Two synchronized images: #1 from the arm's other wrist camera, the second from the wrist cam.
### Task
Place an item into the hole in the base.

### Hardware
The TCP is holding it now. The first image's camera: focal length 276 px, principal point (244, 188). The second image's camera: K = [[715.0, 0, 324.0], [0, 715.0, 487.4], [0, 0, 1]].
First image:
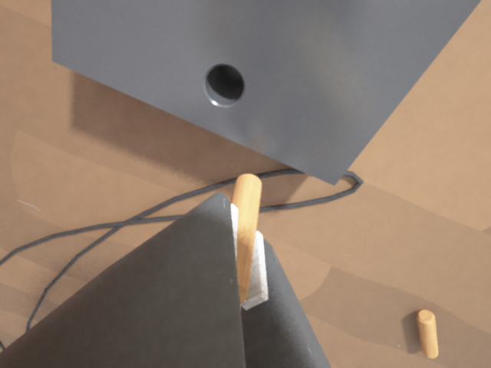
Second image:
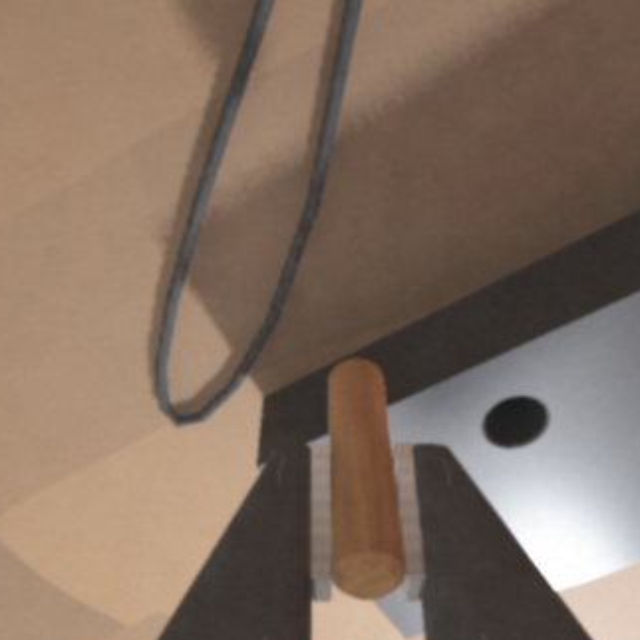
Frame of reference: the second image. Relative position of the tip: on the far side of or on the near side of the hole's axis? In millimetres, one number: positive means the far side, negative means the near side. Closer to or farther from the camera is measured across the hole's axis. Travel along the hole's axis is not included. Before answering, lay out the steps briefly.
The second image: tip at (355, 377), hole at (515, 422)
The first image: tip at (248, 183), hole at (223, 86)
Let g be the gap along the axis, d the offset away from the second image's camera, and s the offset to the right in the second image
s ≈ -22.2 mm
In the second image it looks -13.5 mm out along the axis: 0.65 g + 0.75 d + 0.11 s = -13.5
In the first image it looks 18.1 mm out along the axis: 0.33 g - 0.94 d - 0.04 s = 18.1
Solving: g = 2.9 mm, d = -17.3 mm
So: -17.3
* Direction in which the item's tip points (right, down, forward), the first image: [0.12, -0.58, 0.81]
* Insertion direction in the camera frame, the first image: [0.12, -0.58, 0.81]
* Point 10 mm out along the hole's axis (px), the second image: (528, 464)
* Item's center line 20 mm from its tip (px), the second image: (361, 468)
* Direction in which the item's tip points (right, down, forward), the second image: [0.00, -0.68, 0.73]
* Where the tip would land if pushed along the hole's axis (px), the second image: (354, 366)
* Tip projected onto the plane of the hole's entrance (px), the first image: (249, 177)
